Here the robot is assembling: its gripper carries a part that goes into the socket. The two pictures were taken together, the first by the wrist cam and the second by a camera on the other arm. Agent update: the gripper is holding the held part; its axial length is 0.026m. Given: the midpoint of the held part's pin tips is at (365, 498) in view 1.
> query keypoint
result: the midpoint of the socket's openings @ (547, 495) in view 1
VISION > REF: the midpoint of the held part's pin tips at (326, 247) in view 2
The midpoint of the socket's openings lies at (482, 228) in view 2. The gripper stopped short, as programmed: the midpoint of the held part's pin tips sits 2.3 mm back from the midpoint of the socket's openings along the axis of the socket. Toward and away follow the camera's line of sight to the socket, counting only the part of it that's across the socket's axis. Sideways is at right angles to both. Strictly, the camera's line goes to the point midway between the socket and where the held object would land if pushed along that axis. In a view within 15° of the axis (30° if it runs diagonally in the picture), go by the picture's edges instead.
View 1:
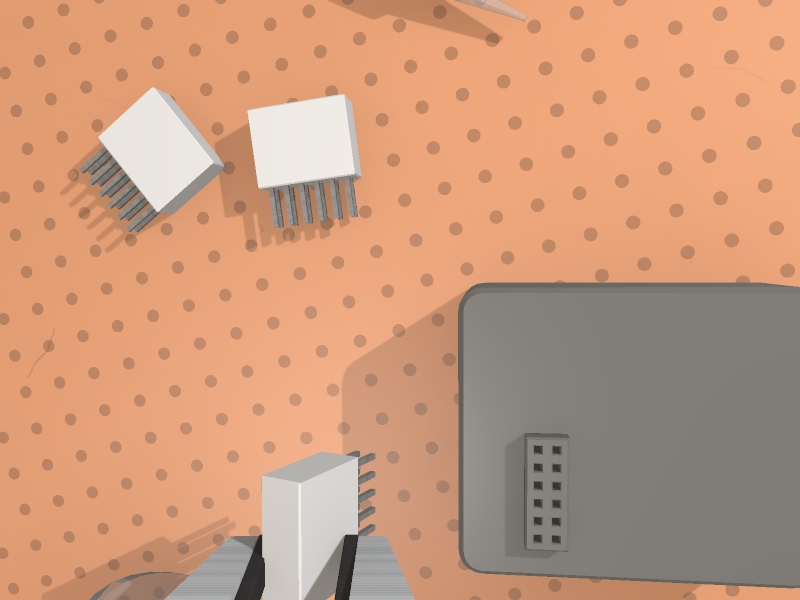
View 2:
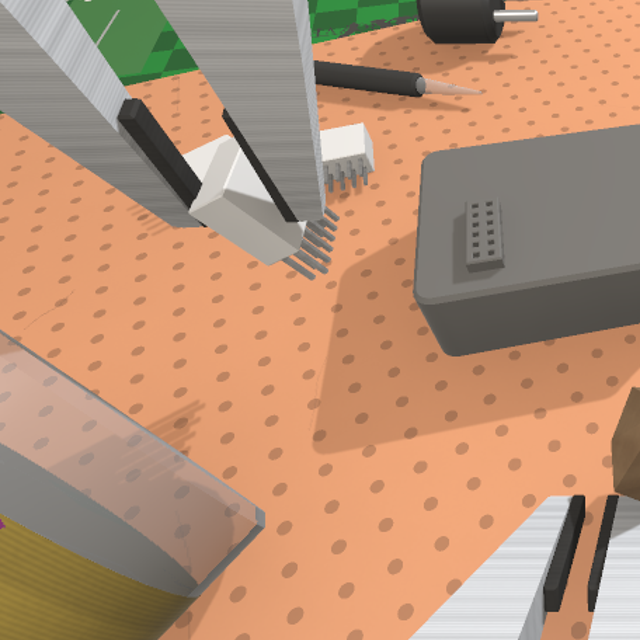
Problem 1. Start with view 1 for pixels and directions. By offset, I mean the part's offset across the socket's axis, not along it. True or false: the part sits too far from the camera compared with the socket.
True
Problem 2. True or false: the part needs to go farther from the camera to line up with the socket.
False
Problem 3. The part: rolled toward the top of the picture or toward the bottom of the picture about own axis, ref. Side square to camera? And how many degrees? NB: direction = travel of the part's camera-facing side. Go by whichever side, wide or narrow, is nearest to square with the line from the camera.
33° down
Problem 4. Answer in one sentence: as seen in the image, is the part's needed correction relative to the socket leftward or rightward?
Its needed correction is rightward.
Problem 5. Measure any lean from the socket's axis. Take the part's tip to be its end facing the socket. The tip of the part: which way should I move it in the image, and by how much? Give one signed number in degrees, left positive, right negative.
21°
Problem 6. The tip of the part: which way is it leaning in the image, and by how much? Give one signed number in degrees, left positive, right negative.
-21°
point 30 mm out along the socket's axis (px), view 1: (562, 563)
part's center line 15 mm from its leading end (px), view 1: (320, 523)
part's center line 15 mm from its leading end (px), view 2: (269, 205)
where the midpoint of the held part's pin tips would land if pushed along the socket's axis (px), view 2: (330, 254)
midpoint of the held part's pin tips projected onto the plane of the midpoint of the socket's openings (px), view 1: (367, 494)
